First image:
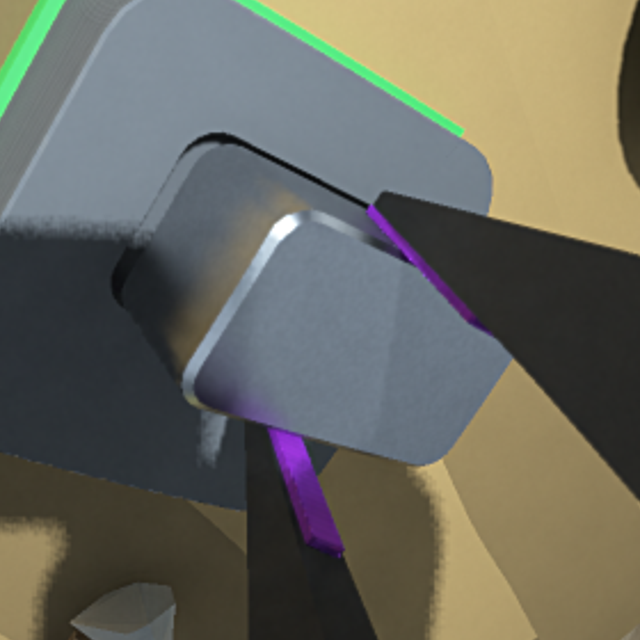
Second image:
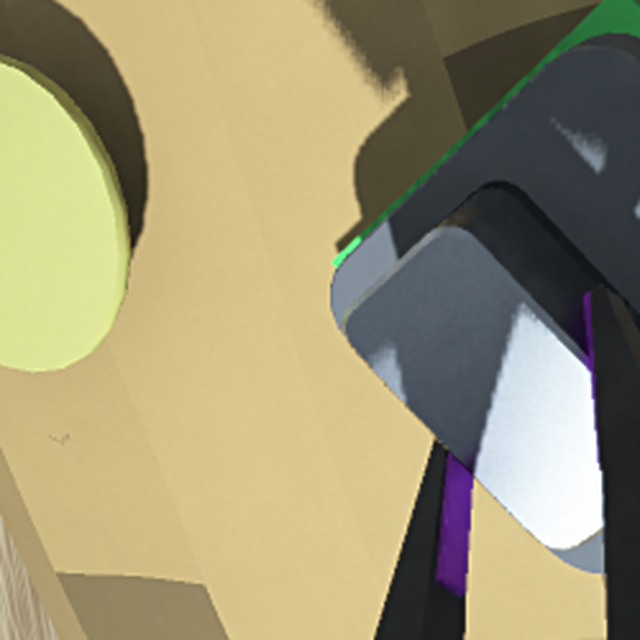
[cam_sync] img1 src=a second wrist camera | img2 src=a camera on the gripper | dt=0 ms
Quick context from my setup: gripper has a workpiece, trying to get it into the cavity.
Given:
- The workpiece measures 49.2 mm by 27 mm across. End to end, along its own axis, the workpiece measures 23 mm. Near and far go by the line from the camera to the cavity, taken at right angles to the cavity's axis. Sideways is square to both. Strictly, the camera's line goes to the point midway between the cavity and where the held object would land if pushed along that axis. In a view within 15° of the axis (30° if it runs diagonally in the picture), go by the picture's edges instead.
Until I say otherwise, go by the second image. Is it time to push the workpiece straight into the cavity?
Yes. It's lined up and straight, so slide it straight in.
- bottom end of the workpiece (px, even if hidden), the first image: [293, 277]
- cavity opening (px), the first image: [285, 270]
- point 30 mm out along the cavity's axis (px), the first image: [399, 381]
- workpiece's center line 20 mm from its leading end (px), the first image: [366, 349]
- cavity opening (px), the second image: [547, 334]
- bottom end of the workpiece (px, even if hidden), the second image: [544, 340]
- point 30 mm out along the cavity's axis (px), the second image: [495, 414]
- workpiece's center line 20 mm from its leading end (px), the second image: [510, 392]
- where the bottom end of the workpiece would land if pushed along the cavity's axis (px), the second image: [547, 334]
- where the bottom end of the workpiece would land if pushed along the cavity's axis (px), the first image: [285, 270]
